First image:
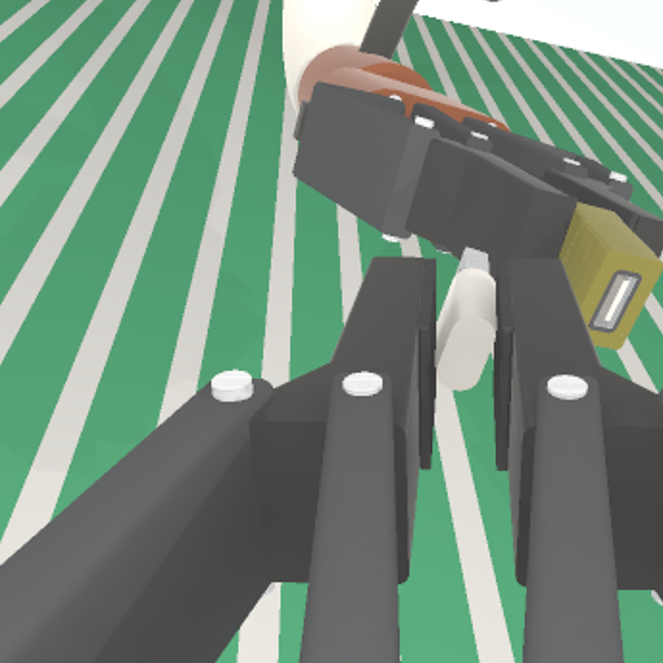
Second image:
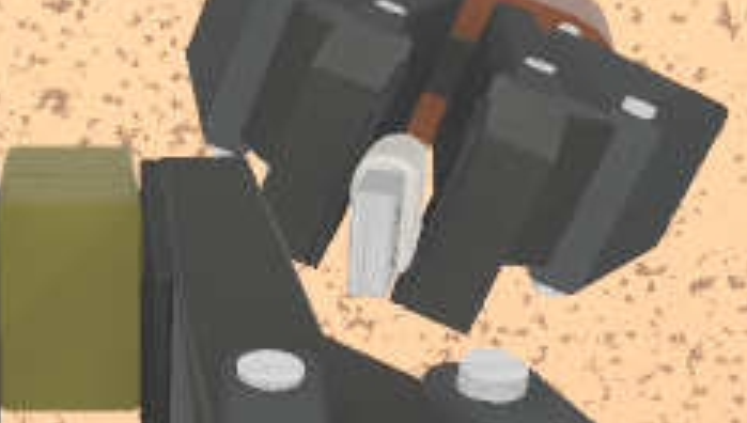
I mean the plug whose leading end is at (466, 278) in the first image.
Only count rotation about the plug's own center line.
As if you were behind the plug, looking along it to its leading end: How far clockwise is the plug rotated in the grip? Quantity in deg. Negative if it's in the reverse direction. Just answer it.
+18

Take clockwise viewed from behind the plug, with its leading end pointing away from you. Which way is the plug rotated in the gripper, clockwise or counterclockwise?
clockwise

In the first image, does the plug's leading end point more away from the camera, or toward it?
away

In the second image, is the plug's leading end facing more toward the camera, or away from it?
toward
